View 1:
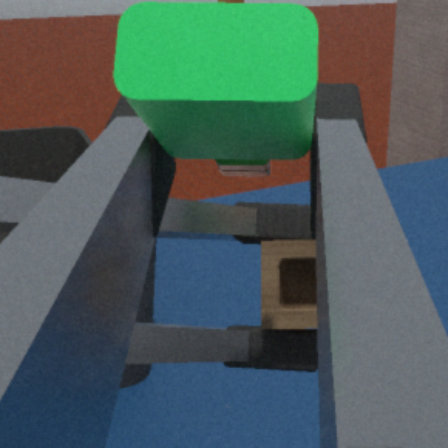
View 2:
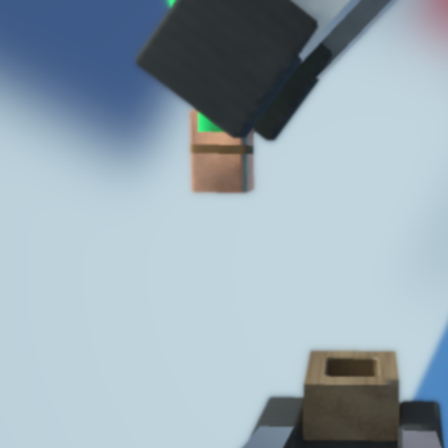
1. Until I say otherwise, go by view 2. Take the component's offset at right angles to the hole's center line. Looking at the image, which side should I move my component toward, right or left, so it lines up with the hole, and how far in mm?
Right, 19 mm
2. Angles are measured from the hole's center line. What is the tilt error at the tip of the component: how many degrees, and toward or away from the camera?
6° toward the camera
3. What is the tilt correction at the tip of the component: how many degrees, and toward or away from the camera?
6° away from the camera
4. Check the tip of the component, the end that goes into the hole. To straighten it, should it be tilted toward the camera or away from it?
Away from it
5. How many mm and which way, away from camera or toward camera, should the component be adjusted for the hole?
4 mm away from the camera.
